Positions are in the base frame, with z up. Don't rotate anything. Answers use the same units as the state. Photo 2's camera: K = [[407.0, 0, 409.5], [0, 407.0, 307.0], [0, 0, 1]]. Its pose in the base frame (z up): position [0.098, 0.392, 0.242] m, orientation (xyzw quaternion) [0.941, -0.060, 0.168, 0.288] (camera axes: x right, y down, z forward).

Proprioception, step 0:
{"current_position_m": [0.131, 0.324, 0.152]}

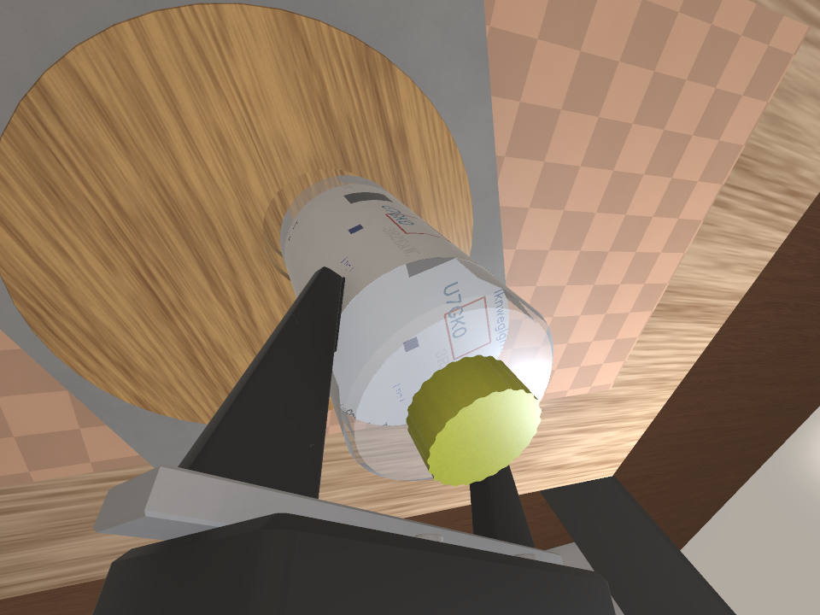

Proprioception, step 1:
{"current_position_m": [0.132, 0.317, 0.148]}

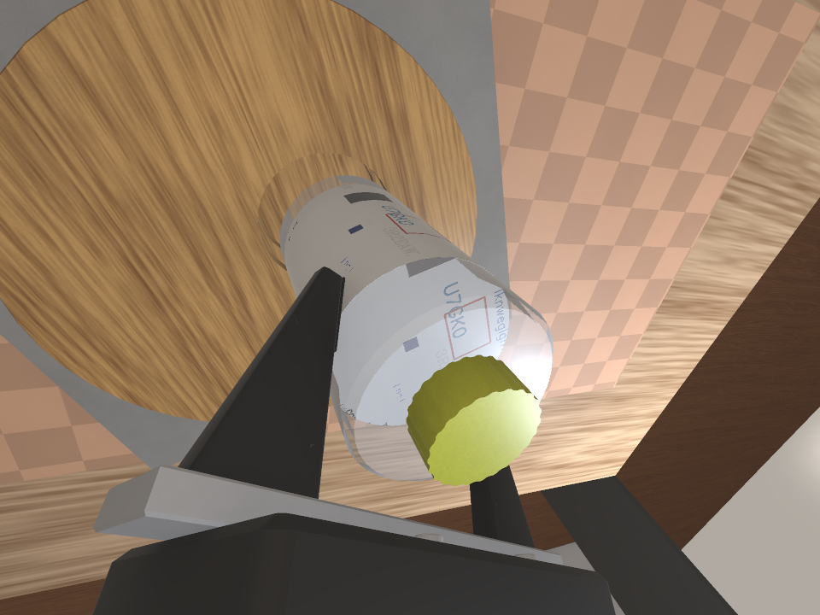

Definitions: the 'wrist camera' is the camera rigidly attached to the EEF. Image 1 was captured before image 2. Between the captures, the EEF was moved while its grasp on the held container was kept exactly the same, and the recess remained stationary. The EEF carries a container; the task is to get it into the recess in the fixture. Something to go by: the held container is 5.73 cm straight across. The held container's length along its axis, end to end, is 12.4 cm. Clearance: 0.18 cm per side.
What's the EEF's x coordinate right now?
0.132
